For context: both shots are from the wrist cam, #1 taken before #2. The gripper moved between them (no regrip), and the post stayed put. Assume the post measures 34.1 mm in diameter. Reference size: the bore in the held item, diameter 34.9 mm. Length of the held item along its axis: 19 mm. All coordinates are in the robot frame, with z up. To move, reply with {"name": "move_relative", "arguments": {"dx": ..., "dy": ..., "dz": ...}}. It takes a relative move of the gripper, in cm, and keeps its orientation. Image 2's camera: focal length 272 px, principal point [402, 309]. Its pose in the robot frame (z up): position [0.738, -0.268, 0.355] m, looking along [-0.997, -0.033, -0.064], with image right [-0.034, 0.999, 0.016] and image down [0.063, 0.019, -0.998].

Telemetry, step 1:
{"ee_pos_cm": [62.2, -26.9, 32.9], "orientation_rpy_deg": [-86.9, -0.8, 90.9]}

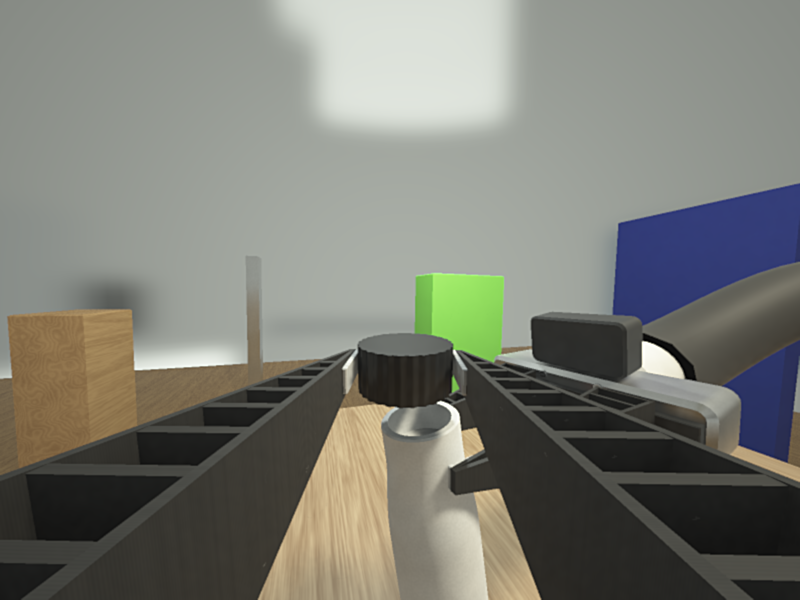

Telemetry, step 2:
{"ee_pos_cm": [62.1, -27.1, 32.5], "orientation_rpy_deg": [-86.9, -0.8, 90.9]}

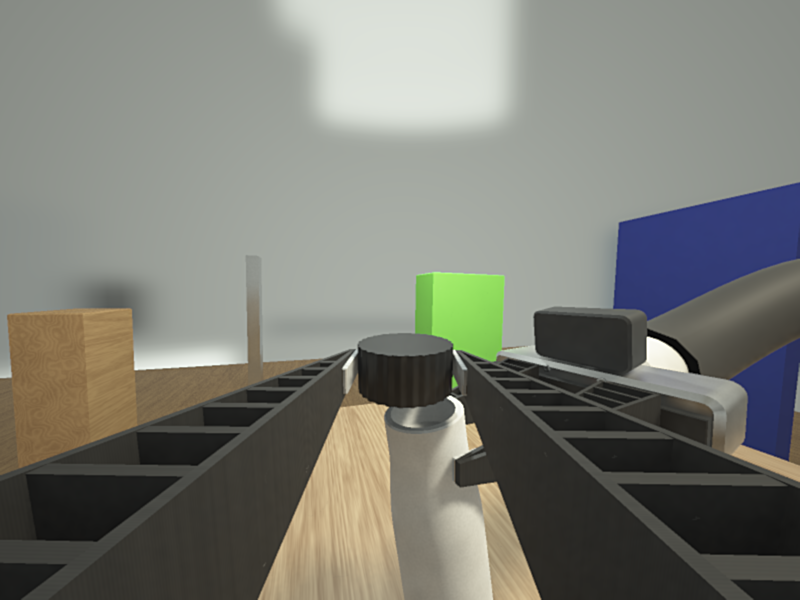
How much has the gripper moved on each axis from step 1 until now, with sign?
[-0.1, -0.2, -0.4]

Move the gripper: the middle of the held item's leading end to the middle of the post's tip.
{"name": "move_relative", "arguments": {"dx": 0.0, "dy": 0.8, "dz": -1.0}}
